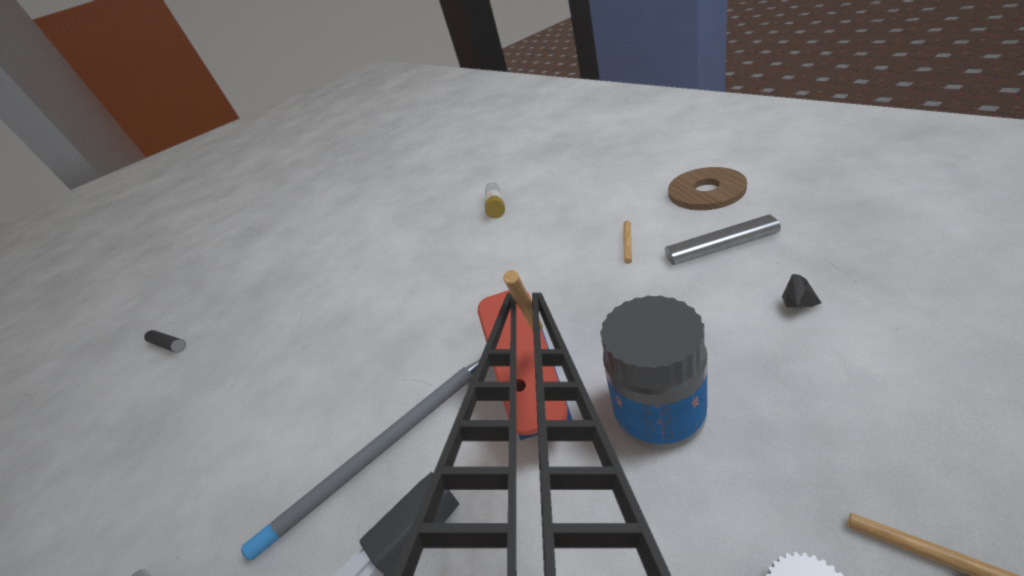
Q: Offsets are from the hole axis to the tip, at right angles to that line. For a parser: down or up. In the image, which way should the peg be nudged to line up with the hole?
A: down
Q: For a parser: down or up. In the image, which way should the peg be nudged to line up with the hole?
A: down
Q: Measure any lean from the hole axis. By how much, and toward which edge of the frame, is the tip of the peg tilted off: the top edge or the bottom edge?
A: 8.6° toward the bottom edge
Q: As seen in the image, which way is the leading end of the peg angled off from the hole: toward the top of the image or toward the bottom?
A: bottom
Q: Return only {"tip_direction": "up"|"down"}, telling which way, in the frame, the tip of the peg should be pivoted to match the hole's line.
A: {"tip_direction": "up"}
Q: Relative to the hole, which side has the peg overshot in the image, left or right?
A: Right
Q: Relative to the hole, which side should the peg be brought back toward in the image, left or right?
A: Left
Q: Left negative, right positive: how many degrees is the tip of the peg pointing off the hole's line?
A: 6.7°
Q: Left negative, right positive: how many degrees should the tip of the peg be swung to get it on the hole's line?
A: -6.7°
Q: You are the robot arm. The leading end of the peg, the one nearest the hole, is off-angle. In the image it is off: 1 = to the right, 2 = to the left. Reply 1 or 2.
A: 1
